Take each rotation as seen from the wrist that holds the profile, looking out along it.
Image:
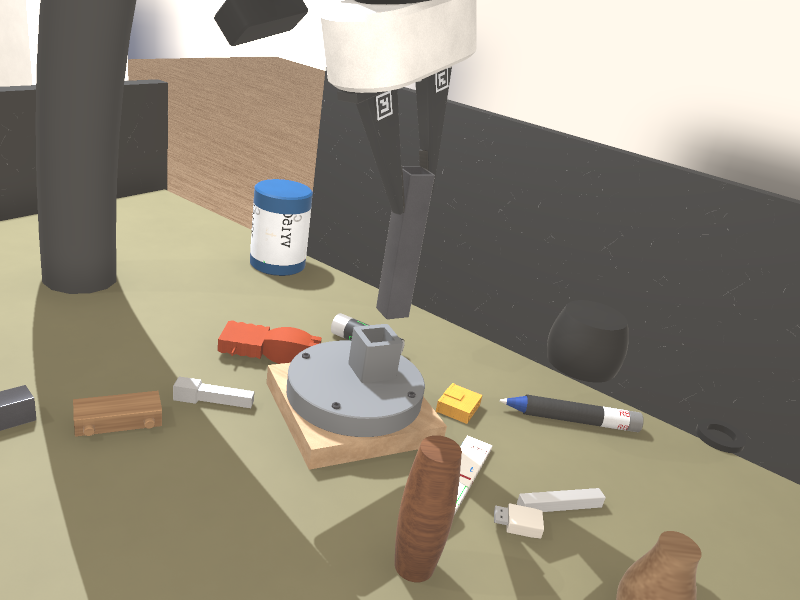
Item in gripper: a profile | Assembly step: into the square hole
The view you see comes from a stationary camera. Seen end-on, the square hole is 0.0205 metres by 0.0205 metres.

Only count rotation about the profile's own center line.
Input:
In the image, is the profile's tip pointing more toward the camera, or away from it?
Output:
Away
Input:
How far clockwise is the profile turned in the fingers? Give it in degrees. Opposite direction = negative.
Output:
27
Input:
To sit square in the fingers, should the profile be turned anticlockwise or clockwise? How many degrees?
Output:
Anticlockwise, 27 degrees
